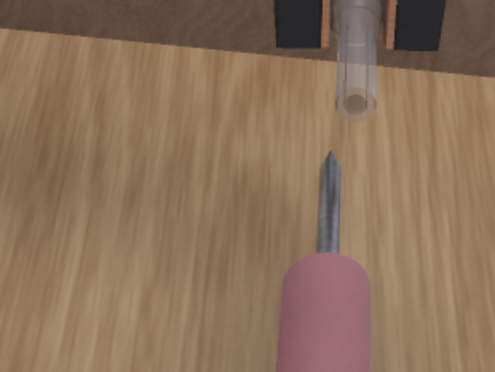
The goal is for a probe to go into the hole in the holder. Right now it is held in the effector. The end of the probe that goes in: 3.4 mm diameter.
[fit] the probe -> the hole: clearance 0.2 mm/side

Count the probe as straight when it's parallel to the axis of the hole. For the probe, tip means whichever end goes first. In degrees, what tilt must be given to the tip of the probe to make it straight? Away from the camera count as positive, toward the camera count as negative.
-3°

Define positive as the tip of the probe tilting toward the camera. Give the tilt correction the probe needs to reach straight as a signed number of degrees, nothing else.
3

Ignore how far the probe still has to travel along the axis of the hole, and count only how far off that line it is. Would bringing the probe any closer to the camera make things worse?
No

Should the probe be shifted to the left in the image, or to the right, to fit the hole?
It should be shifted to the right.

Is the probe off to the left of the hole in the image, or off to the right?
It's off to the left.
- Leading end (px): [331, 151]
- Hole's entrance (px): [355, 104]
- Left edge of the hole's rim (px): [343, 104]
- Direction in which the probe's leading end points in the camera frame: [0.07, -0.77, 0.64]
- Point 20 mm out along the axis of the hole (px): [353, 188]
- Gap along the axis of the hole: 7.0 mm
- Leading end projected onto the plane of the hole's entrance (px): [332, 123]
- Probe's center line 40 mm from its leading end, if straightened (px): [323, 339]
